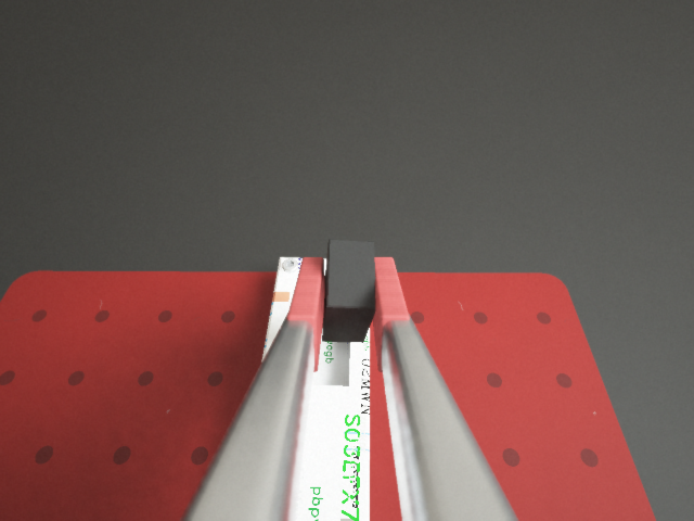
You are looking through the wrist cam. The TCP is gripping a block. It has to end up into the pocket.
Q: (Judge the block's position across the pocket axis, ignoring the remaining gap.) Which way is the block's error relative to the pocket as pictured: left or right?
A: Right
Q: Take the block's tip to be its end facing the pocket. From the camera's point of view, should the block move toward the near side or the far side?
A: Toward the near side.
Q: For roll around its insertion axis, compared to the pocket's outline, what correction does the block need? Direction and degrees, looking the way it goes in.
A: Clockwise 2.2°
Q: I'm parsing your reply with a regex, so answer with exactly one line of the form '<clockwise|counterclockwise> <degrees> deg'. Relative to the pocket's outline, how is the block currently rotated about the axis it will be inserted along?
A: counterclockwise 2.2 deg
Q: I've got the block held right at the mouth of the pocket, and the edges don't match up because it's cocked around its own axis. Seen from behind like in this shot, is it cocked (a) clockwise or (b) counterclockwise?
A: b
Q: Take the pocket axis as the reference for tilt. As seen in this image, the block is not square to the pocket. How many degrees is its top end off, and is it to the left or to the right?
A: 5.1 degrees, to the right
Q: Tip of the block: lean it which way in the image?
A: Right
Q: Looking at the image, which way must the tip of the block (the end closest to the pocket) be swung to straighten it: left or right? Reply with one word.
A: right
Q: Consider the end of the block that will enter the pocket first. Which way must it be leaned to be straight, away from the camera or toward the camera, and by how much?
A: Toward the camera, 5.5°
